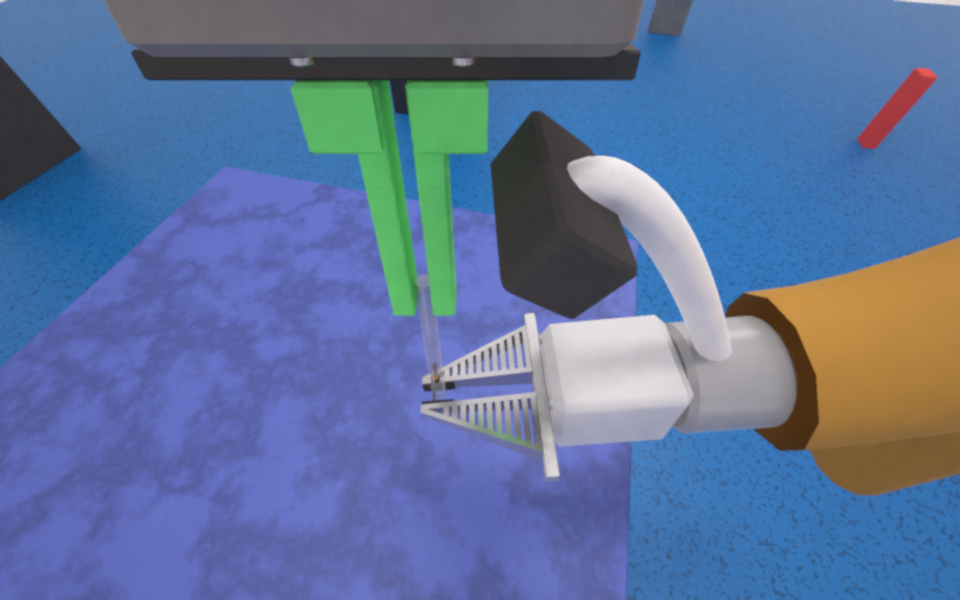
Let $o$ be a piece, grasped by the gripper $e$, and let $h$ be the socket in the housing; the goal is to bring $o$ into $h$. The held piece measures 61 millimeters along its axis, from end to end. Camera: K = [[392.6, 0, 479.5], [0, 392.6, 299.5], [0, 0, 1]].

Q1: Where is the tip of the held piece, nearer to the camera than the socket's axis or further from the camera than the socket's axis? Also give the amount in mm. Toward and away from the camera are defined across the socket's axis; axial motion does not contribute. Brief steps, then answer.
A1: Tip at (436, 377), socket at (436, 378)
Gap along the axis ≈ 1.6 mm
Pushed straight in, it lands at (436, 378)
Its miss has a component of 0.0 px nearer to the camera
Scale that way ≈ 1.9 px/mm
Offset = 0.0 / 1.9 = 0.0 mm
So: 0.0 mm
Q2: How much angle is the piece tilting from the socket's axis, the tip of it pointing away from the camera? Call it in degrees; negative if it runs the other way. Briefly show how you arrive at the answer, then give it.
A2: Tip at (436, 377)
50 mm back along its center line: (426, 301)
If it were straight, that would be at (425, 314)
The difference has a component of 13.0 px further from the camera
At about 2.1 px/mm, that's 13.0 / 2.1 = 6.2 mm
Its tail end leans asin(6.2 / 50) = 7° that way, so its tip points nearer to the camera
So: -7
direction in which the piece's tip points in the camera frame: [0.00, 0.71, 0.70]
